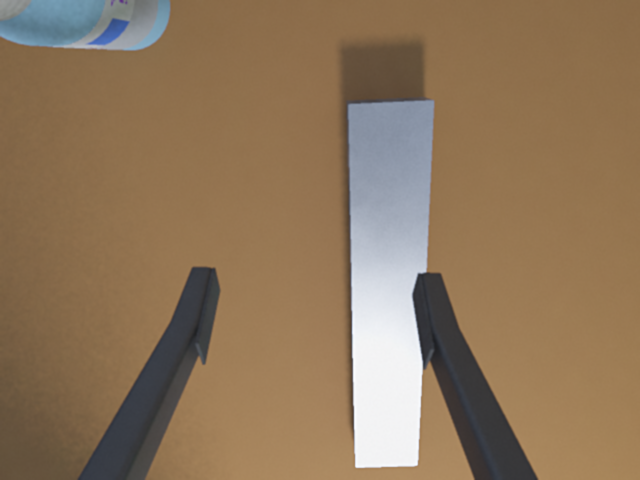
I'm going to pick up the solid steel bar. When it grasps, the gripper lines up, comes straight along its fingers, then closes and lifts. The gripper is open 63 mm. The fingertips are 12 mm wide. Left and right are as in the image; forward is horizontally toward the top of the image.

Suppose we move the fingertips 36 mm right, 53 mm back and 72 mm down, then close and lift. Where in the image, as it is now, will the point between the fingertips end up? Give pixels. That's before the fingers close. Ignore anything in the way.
[387, 309]

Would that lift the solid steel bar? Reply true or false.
true
